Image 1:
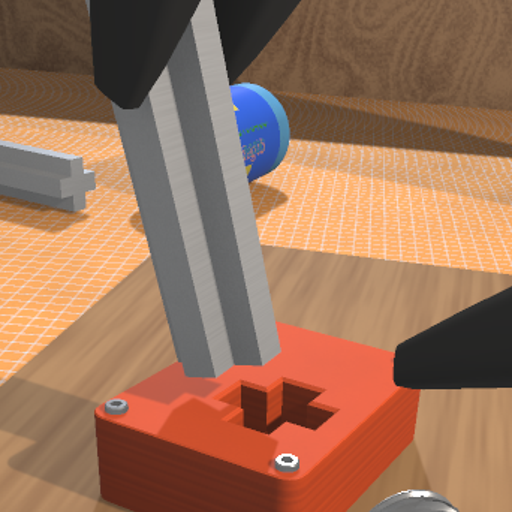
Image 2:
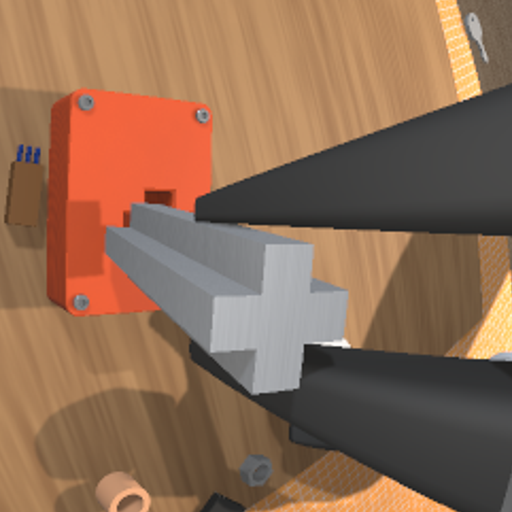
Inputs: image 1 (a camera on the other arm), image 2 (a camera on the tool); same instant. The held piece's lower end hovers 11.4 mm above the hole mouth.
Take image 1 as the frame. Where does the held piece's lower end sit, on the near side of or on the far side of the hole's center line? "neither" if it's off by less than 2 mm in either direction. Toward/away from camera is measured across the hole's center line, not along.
Far side

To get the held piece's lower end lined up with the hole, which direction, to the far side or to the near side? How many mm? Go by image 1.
Near side, 3.8 mm

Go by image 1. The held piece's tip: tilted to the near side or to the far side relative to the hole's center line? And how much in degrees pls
Near side, 4 degrees

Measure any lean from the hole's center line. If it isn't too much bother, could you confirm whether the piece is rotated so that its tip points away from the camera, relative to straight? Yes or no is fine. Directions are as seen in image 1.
No

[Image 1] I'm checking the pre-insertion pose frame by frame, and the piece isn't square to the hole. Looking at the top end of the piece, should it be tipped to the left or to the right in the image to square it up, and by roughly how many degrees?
To the right, about 13°

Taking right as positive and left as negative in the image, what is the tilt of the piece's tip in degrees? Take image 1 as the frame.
13°
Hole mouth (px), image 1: (275, 403)
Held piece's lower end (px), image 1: (229, 357)
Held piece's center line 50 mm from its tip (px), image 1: (184, 160)
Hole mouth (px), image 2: (159, 229)
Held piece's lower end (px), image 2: (142, 240)
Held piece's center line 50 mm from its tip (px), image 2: (186, 265)
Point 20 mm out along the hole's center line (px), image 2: (186, 232)
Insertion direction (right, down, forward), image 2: [-0.47, -0.01, 0.88]
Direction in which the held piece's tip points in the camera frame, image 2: [-0.26, -0.07, 0.96]
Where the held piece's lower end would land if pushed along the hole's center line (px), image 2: (128, 238)
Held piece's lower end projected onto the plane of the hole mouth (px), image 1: (228, 395)
